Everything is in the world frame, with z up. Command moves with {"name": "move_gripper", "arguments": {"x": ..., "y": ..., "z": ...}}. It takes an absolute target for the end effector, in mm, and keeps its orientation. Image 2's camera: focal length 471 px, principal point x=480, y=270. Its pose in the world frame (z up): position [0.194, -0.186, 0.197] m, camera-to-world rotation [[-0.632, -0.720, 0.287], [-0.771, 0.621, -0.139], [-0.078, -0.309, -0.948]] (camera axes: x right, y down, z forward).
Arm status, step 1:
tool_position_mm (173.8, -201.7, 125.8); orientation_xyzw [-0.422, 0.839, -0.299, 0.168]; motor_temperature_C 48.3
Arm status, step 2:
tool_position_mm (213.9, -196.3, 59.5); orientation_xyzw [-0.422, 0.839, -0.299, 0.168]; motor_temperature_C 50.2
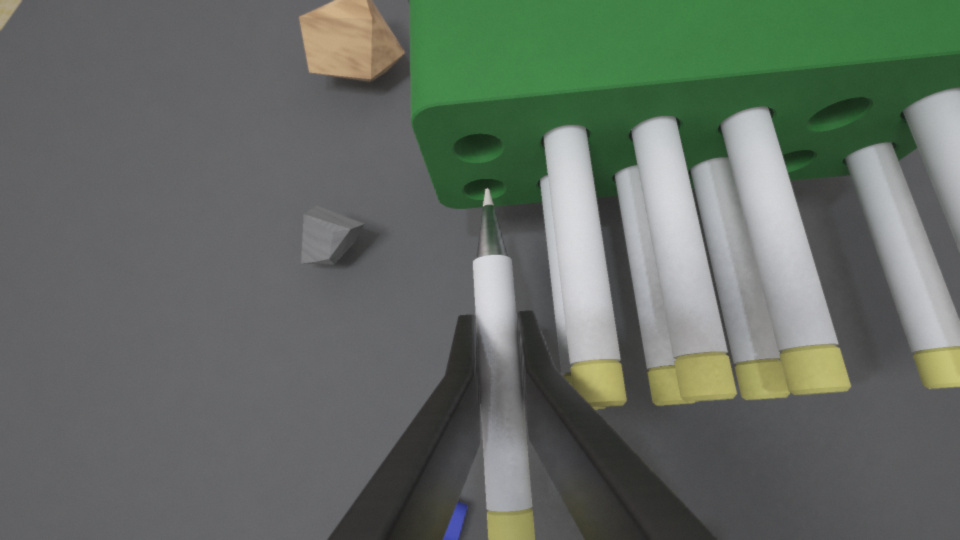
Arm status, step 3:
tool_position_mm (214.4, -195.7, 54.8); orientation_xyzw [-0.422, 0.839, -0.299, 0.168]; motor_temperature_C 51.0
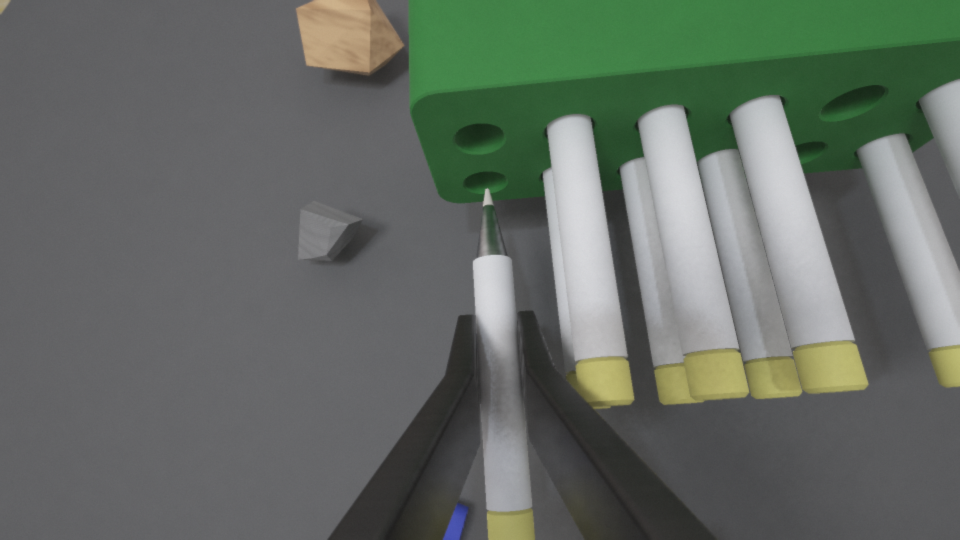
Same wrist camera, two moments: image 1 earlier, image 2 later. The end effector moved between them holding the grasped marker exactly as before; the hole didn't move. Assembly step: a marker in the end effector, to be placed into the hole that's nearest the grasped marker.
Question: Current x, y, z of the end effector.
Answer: (214.4, -195.7, 54.8)

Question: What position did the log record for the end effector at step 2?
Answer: (213.9, -196.3, 59.5)

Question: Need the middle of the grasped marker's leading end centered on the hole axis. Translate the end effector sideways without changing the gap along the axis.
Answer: {"name": "move_gripper", "arguments": {"x": 214.7, "y": -195.3, "z": 54.1}}
